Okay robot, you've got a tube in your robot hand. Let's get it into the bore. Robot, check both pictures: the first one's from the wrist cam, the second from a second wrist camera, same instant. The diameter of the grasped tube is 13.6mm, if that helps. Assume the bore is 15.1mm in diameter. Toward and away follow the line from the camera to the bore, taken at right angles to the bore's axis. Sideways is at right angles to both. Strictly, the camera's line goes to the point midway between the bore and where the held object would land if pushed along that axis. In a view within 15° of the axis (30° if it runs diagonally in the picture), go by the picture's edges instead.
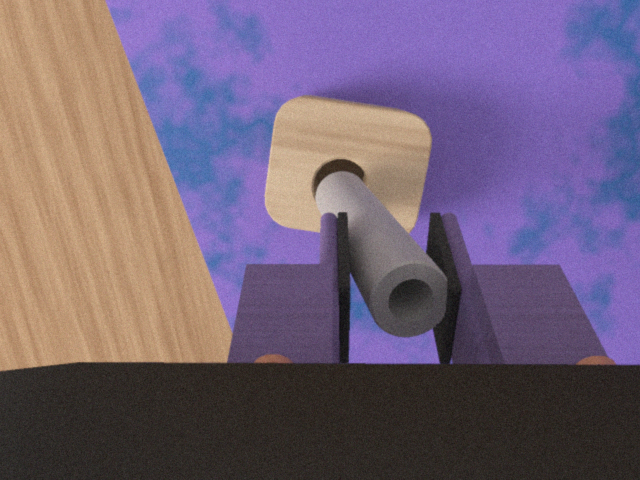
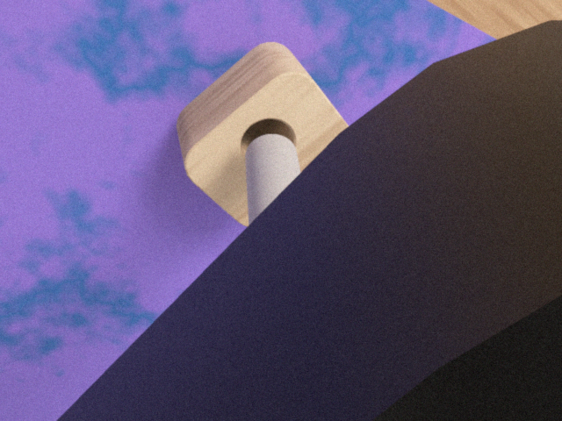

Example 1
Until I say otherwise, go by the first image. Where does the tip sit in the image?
[341, 196]

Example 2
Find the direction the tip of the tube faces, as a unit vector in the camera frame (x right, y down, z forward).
[-0.14, -0.32, 0.94]

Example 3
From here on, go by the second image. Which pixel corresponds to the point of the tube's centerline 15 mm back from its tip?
[275, 190]

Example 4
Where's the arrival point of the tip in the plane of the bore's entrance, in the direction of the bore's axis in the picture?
[264, 142]

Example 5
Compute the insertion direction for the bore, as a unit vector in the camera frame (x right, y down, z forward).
[-0.25, -0.56, 0.79]

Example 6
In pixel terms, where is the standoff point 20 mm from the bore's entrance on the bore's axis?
[286, 182]

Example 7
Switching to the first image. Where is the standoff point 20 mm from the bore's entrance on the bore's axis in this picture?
[342, 199]

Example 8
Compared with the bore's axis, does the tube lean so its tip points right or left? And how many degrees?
left, 9°

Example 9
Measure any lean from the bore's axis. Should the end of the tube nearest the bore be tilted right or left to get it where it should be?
right

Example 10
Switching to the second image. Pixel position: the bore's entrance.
[267, 145]

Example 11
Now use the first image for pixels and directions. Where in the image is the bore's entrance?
[340, 186]

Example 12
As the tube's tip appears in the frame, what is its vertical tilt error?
Tip tilted up

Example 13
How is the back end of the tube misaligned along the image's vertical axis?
Tilted down

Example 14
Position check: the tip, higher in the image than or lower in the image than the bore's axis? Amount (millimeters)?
lower, 1.4 mm

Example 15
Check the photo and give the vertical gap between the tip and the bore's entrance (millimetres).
8.1 mm

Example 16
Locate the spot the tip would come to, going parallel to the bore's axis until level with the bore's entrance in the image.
[340, 191]

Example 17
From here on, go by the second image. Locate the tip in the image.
[271, 156]

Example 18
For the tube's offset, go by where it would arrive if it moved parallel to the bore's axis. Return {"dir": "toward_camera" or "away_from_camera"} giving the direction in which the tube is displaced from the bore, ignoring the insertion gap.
{"dir": "toward_camera"}

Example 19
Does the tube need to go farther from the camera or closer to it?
Farther from the camera, by 1.3 mm.
